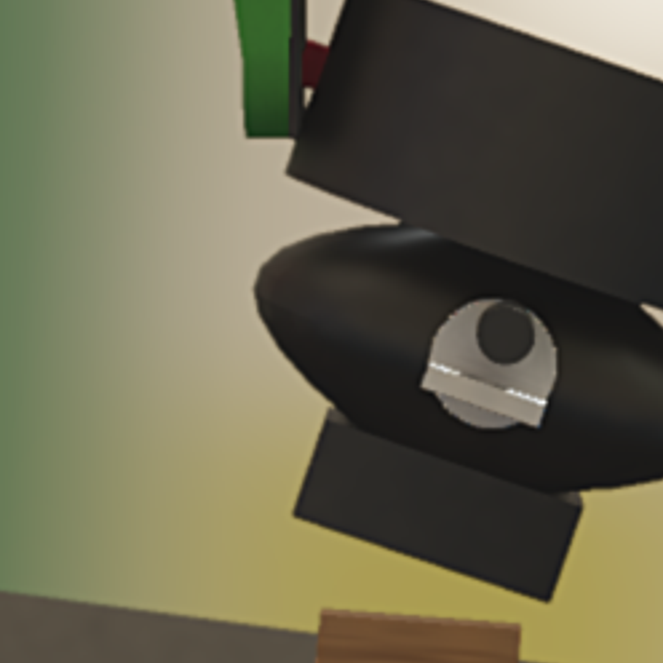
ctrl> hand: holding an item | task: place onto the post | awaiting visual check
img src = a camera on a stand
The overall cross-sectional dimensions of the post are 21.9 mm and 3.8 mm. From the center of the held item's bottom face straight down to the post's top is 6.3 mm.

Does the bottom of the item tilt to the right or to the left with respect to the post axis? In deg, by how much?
Left, 14.5 degrees
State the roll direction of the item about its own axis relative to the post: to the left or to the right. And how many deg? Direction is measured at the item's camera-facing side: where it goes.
0.0 degrees
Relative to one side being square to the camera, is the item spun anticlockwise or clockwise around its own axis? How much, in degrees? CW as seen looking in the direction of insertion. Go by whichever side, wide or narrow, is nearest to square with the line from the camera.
Anticlockwise, 2.7 degrees
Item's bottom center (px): (421, 552)
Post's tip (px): (421, 618)
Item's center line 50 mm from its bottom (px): (570, 123)
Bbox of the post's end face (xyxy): [319, 608, 522, 629]
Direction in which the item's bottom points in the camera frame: [-0.33, 0.94, 0.03]
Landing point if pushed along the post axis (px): (416, 609)
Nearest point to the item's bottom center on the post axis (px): (425, 560)
